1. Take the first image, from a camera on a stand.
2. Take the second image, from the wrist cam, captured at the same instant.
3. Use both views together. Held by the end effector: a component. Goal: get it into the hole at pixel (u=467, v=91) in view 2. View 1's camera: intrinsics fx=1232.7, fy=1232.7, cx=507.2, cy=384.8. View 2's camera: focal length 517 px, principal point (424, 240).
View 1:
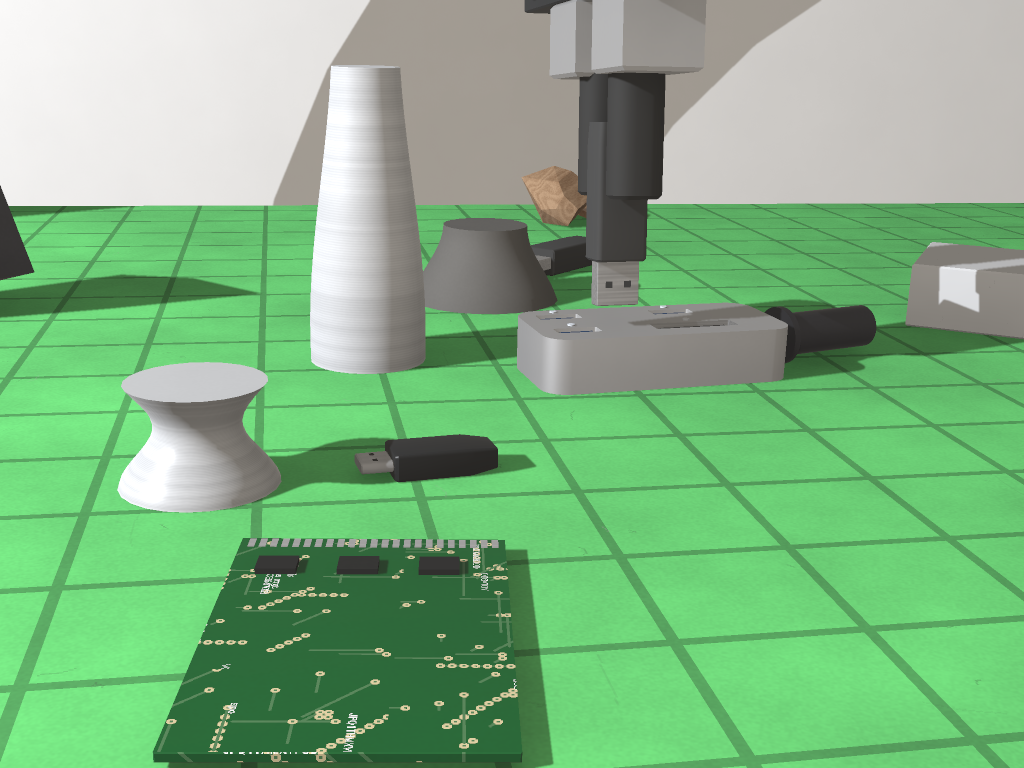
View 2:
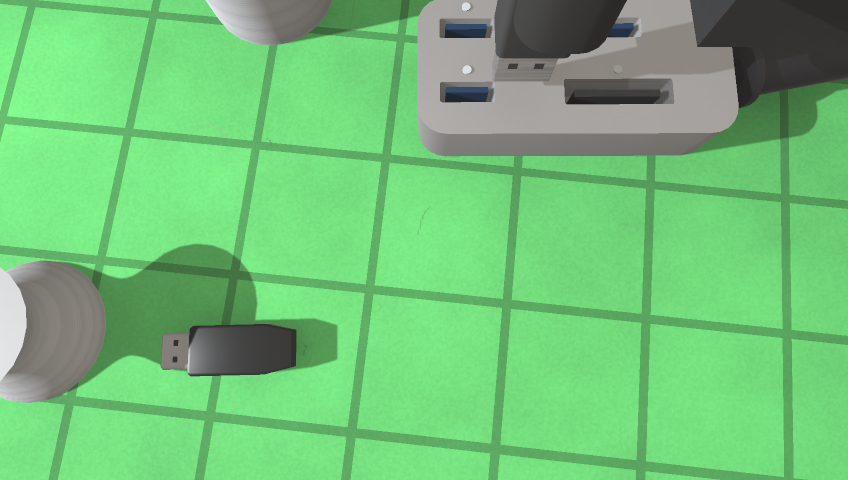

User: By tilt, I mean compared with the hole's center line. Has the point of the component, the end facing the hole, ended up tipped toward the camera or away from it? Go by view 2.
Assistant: Toward the camera

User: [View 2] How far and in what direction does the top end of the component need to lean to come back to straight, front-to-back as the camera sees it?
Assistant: 5° toward the camera

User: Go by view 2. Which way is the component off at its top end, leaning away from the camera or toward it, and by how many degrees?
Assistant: Away from the camera, 5°

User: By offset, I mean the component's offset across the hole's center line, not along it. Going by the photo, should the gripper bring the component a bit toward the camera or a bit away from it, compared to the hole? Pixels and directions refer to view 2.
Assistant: A bit toward the camera, 4.1 mm.

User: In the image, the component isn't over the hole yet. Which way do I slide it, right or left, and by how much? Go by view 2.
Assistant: Left, 10.1 mm
